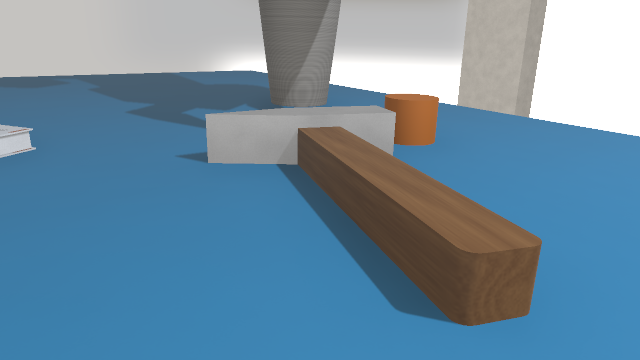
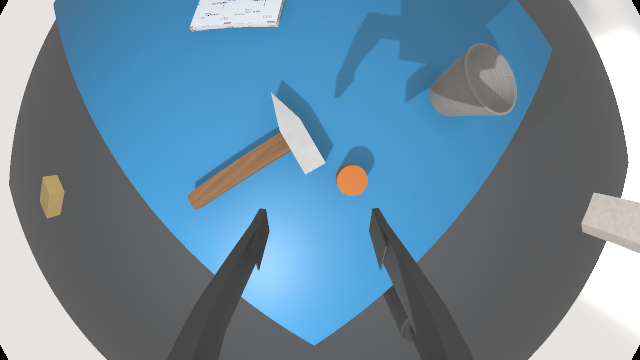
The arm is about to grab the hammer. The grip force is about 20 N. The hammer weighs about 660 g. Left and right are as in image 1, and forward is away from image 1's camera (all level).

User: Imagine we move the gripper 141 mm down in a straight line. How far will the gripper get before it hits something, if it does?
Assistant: About 123 mm
